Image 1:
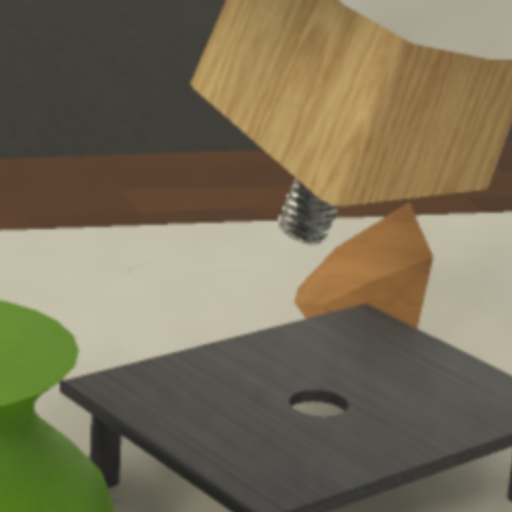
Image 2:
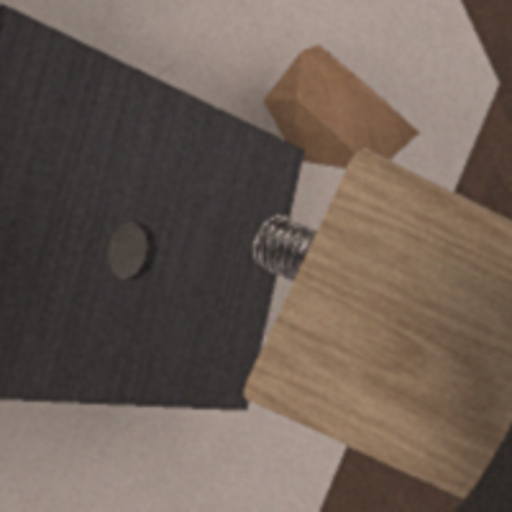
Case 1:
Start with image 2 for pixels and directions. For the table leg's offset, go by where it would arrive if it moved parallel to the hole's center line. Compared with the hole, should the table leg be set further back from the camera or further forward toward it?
Further back
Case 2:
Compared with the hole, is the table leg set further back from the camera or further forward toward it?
Further forward
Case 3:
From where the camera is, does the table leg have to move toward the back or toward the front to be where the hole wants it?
back
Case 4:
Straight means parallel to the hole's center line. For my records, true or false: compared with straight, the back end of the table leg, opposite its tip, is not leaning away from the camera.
False
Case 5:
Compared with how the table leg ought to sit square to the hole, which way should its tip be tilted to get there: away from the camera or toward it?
Away from the camera
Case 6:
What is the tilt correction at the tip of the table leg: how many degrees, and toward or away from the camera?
4° away from the camera
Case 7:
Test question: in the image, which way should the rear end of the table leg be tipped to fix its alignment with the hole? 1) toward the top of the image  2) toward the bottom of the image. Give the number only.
1
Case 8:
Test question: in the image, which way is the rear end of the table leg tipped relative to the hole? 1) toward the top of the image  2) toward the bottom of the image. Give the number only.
2
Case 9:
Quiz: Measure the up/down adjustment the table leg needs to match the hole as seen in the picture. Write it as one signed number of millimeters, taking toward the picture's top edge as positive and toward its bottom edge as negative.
-4.0 mm
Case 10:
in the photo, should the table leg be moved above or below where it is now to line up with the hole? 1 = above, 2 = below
2
